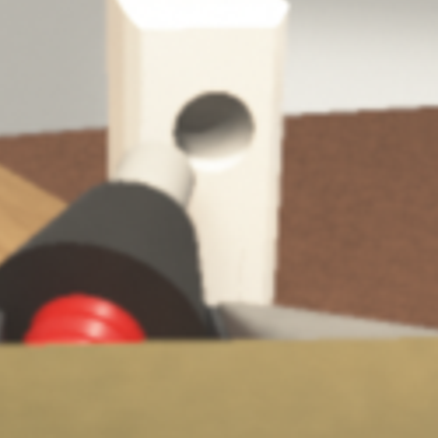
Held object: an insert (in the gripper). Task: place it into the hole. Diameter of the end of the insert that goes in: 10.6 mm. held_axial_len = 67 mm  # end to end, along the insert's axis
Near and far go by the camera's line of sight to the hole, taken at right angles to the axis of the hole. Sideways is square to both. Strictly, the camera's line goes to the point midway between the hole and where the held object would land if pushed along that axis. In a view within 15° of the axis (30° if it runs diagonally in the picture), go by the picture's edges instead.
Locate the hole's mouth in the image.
(214, 130)

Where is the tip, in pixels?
(157, 173)

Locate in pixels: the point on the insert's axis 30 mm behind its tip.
(104, 307)

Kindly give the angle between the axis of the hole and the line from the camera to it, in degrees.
22°

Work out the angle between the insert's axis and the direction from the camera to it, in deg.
33°

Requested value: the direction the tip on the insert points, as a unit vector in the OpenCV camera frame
[0.24, -0.60, 0.76]

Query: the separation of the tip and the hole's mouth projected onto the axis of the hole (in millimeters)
3.5 mm

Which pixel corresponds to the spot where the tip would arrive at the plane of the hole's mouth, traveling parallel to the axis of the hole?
(154, 164)

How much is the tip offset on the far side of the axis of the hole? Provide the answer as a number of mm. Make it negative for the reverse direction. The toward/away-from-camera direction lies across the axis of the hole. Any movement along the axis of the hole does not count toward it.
0.9

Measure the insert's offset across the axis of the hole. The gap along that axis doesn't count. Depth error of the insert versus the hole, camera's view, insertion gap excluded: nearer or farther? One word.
farther

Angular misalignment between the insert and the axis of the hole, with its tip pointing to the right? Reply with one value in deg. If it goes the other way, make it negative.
22

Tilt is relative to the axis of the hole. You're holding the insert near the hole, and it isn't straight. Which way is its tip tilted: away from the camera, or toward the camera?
toward

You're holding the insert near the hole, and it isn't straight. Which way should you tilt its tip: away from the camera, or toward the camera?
away

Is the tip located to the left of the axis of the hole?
Yes

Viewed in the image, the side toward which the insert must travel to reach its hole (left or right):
Right
